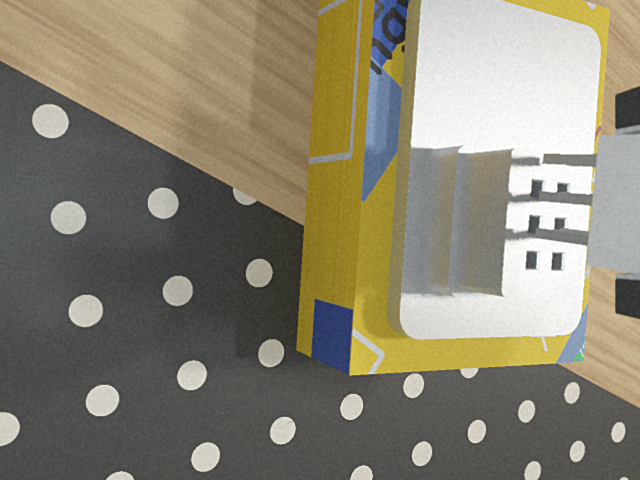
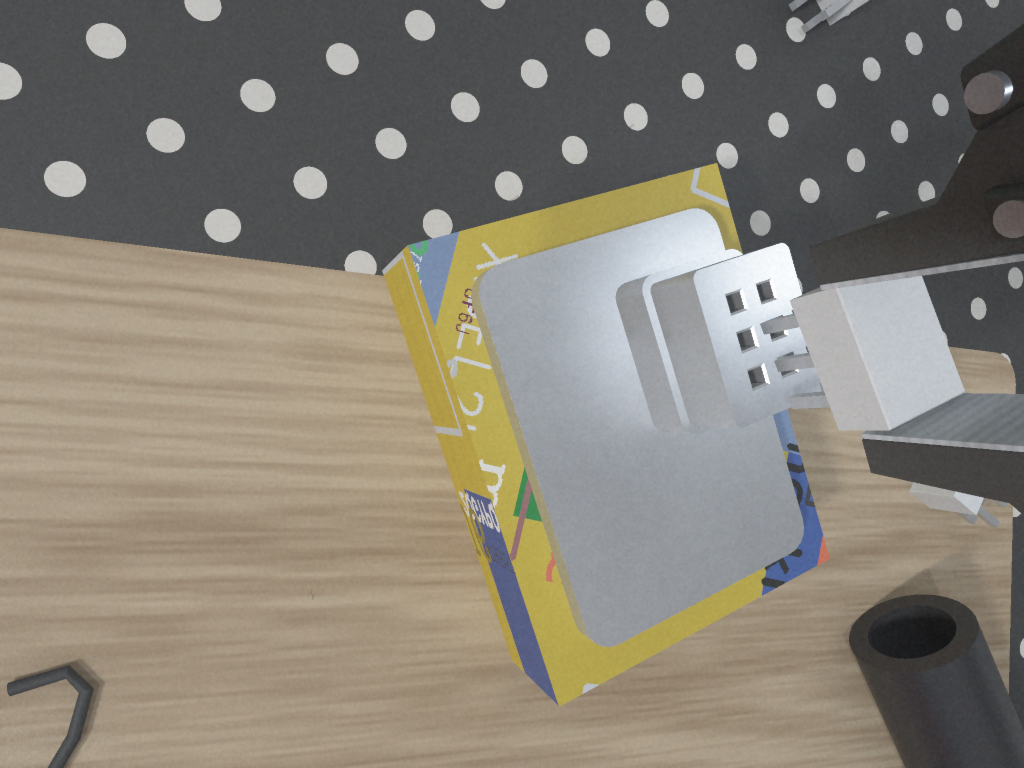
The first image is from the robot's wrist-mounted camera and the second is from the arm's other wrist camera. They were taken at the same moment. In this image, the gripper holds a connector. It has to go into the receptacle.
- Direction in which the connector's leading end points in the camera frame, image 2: [-0.26, 0.06, 0.96]
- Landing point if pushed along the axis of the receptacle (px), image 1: [540, 197]
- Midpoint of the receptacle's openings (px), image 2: [762, 333]

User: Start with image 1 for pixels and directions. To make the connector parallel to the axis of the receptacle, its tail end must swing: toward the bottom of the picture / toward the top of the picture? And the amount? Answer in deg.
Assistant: Up, 4°

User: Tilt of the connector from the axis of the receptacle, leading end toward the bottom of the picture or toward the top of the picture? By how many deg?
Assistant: Up, 4°
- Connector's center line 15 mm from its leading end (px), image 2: [849, 349]
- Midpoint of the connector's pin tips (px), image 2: [796, 357]

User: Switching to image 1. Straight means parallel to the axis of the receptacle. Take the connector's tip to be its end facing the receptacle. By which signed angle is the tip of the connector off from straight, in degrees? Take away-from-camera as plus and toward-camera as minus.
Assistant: -4°

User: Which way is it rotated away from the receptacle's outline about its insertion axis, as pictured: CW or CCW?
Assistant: CCW

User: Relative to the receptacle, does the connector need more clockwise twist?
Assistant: Yes.

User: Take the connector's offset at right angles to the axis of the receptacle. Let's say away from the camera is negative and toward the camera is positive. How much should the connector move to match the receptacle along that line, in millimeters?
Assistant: -2.7 mm

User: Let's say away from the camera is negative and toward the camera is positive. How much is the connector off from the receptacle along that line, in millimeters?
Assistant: +2.7 mm
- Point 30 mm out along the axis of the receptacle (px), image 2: [886, 317]
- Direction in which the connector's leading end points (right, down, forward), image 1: [-0.53, -0.12, 0.84]
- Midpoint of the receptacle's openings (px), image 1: [548, 225]
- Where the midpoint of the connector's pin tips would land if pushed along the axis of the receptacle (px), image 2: [782, 358]
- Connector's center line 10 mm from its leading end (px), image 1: [595, 200]
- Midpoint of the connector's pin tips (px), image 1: [554, 196]
